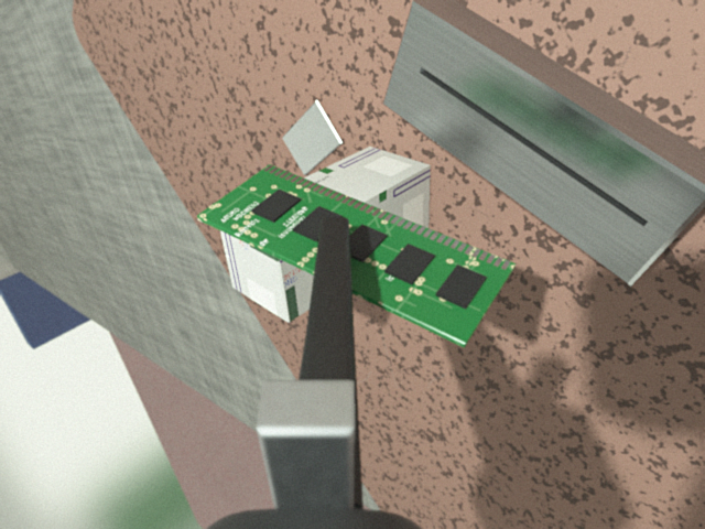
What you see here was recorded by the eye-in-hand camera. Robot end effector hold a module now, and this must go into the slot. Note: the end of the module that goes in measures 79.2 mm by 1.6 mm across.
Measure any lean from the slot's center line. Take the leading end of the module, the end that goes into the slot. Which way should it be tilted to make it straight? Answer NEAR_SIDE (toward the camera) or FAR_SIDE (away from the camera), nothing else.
NEAR_SIDE
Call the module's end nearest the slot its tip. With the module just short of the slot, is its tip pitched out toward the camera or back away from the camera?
Back away from the camera
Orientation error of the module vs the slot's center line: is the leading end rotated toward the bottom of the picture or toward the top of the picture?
up
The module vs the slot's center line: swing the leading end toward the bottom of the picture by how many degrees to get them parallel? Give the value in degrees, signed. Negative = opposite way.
+10.1
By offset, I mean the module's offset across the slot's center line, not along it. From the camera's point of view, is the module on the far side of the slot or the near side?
The far side
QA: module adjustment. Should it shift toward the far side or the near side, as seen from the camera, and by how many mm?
Near side, 24.5 mm
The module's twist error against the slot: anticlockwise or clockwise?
The twist error is anticlockwise.
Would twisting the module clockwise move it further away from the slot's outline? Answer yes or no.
No
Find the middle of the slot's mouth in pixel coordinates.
(523, 140)
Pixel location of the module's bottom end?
(381, 211)
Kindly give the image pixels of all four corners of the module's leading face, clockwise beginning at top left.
(274, 165), (509, 260), (508, 265), (274, 170)
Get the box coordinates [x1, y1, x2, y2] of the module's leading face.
[274, 165, 509, 265]
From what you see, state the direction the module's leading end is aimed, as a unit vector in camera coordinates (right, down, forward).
[0.54, -0.56, 0.63]
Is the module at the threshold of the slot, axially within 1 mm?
no
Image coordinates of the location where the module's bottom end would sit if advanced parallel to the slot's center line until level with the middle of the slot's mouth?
(459, 165)
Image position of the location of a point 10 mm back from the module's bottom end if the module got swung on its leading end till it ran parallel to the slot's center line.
(357, 225)
